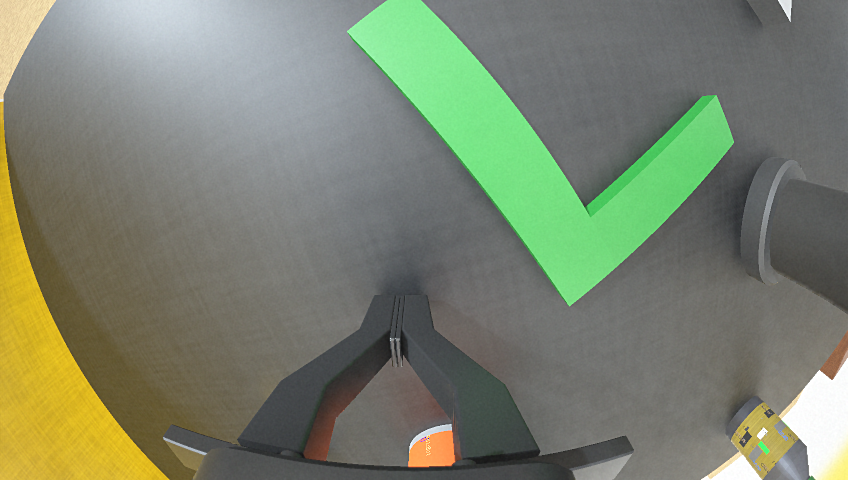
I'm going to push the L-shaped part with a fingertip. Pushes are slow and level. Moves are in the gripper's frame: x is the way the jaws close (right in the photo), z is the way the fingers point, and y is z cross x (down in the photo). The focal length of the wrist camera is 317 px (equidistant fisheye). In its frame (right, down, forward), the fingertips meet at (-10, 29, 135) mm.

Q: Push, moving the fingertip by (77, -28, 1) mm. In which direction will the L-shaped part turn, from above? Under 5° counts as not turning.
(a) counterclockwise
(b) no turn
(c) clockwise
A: a
